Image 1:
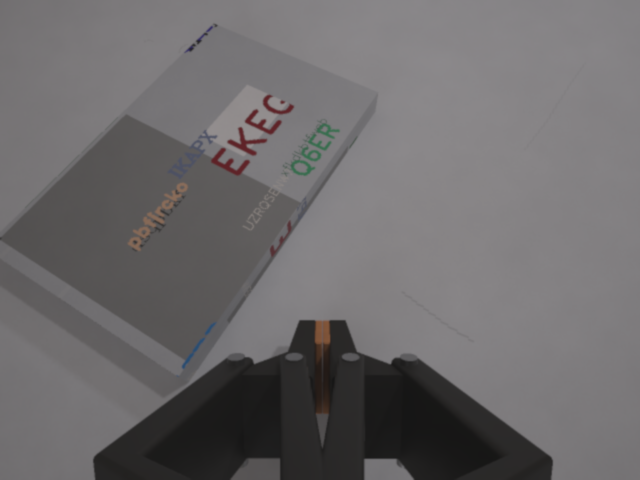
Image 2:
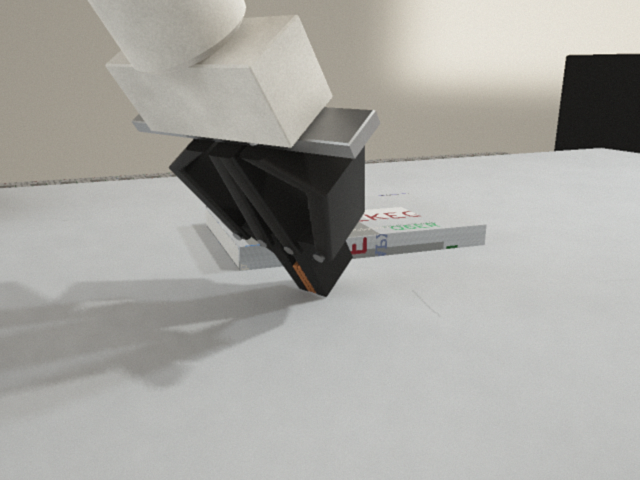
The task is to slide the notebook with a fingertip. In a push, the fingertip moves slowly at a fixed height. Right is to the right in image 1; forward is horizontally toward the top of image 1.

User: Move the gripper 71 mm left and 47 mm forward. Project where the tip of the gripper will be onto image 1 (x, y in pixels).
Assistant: (143, 232)

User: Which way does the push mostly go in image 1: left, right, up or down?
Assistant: left

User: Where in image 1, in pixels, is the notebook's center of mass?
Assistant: (203, 171)

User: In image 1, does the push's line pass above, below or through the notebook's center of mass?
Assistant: Below it

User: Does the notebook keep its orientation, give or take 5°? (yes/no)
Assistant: no

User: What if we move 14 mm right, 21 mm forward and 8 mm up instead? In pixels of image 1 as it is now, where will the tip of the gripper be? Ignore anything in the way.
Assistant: (360, 286)

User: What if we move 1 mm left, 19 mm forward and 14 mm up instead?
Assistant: (318, 287)
